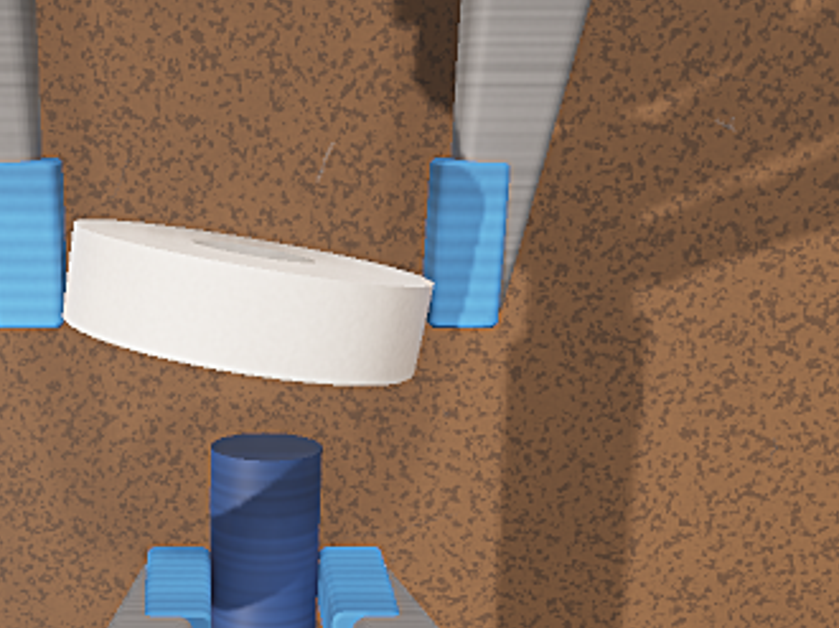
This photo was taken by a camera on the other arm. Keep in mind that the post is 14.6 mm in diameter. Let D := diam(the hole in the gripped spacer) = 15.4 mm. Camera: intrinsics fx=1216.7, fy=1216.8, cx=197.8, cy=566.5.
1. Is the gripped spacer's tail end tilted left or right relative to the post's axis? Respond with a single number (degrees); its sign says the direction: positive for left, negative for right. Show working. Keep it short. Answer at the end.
Leading end at (238, 342)
10 mm back along its center line: (252, 261)
If it were straight, that would be at (239, 261)
The difference has a component of 12.9 px right
At about 8.15 px/mm, that's 12.9 / 8.15 = 1.6 mm
Its tail end leans asin(1.6 / 10) = 9° that way, so its leading end points left
Final answer: -9

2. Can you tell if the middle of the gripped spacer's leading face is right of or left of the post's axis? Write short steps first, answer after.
Leading end at (238, 342), post at (266, 446)
Gap along the axis ≈ 13.8 mm
Pushed straight on, it lands at (237, 449)
Its miss has a component of 29.2 px left
Scale that way ≈ 7.69 px/mm
Offset = 29.2 / 7.69 = 3.8 mm
Final answer: Left

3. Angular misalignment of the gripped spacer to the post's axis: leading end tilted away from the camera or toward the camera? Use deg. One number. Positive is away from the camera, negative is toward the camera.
-1
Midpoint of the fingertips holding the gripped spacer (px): (245, 322)
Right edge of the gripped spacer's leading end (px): (411, 372)
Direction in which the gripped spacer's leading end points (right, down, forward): [-0.16, 0.93, 0.33]
